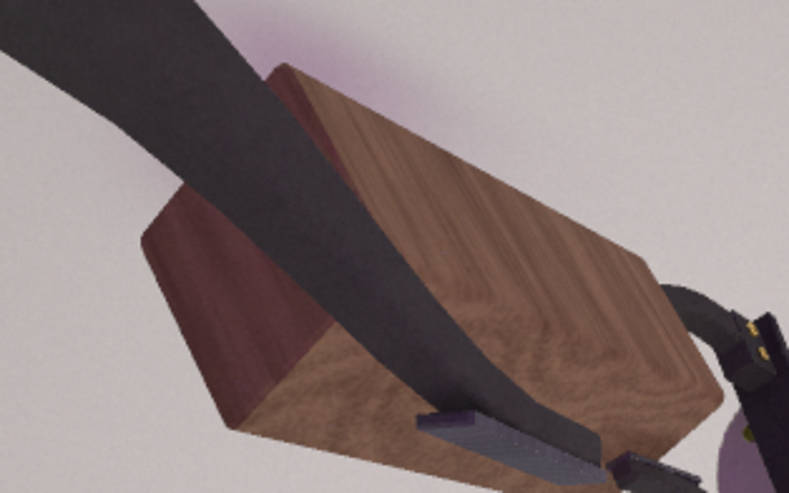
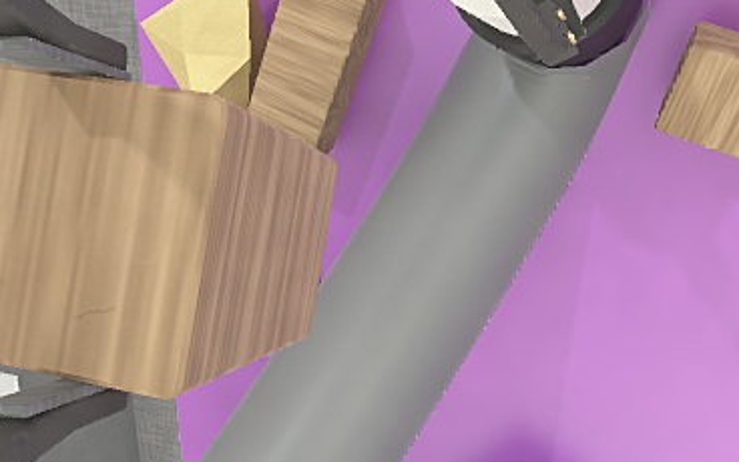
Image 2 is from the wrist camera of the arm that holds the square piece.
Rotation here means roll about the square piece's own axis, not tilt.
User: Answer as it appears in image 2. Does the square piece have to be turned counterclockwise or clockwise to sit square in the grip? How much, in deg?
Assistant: 10° counterclockwise
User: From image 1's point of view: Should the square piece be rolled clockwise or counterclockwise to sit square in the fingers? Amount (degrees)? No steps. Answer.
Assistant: 10° clockwise
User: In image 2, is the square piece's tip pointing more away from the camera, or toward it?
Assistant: away
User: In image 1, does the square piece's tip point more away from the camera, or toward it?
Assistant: toward
